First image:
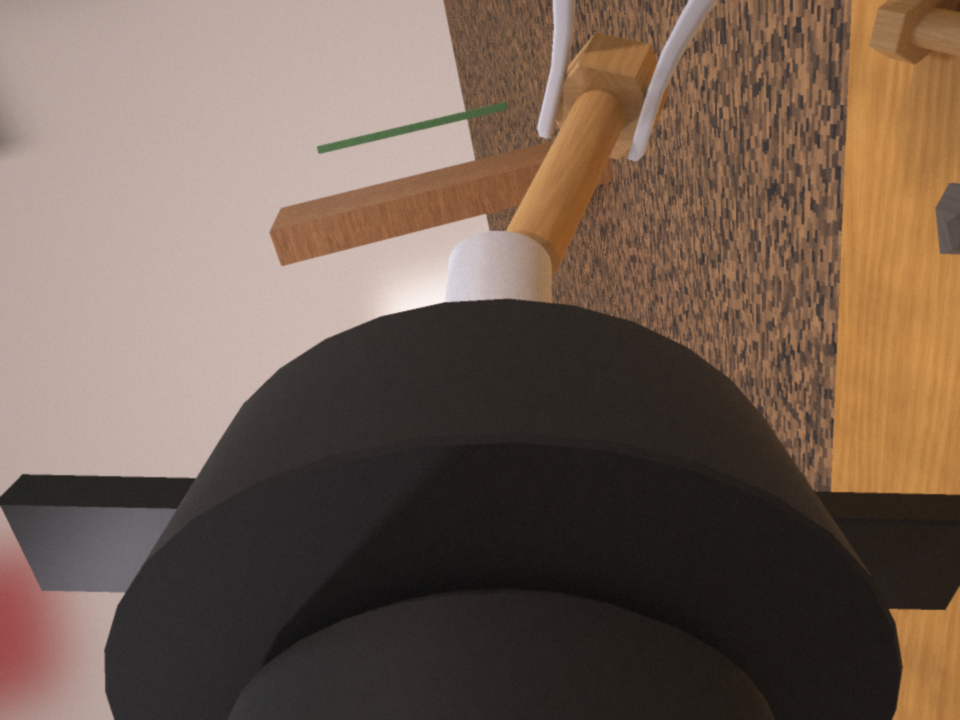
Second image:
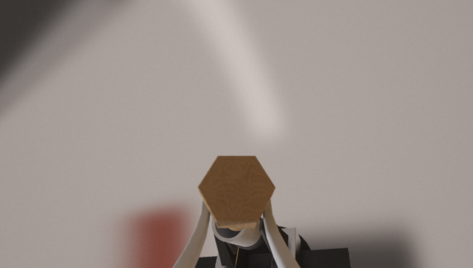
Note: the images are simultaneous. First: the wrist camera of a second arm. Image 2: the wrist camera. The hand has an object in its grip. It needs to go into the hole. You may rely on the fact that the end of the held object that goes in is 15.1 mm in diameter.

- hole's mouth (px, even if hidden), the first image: (499, 266)
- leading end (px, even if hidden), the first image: (526, 260)
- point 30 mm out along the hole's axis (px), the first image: (504, 176)
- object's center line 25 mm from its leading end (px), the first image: (561, 190)
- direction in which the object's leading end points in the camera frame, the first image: [-0.39, 0.79, -0.48]
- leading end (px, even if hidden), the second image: (236, 218)
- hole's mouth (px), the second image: (228, 222)
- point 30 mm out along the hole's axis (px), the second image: (209, 213)
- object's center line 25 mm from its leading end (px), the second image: (236, 210)
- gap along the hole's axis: 3.4 mm
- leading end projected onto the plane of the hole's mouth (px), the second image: (238, 219)
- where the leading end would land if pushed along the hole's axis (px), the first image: (526, 271)

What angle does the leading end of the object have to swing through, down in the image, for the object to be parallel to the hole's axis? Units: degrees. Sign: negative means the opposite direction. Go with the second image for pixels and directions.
-8

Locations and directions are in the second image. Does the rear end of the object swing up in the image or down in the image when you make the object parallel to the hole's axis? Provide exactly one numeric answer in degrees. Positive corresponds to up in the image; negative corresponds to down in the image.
-8

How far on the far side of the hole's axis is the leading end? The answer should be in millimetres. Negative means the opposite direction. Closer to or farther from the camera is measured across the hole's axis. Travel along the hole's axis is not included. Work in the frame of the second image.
-5.1

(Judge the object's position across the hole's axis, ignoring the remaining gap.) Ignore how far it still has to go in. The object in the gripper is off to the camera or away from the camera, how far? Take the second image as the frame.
To the camera, 5.1 mm.

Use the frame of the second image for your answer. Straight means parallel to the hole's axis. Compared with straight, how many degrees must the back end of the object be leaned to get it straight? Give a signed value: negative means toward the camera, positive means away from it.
+18°

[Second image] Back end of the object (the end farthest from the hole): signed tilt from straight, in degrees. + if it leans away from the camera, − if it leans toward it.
-18°
